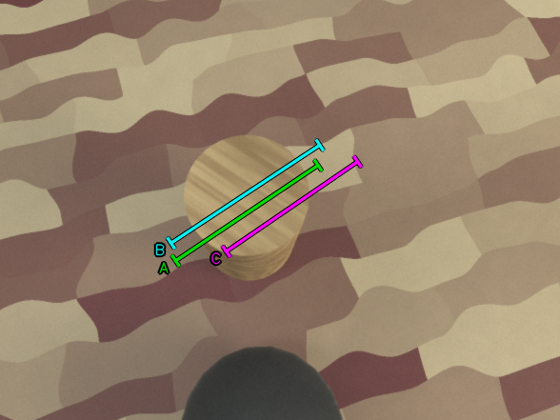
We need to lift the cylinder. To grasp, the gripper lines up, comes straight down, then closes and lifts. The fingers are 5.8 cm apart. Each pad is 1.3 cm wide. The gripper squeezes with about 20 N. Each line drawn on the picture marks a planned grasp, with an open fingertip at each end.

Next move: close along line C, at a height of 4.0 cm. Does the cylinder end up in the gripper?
No.
